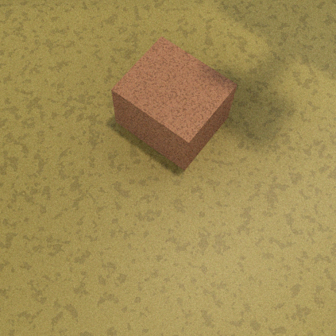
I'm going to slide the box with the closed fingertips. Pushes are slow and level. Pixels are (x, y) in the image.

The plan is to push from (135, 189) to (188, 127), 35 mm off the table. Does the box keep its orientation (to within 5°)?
No.
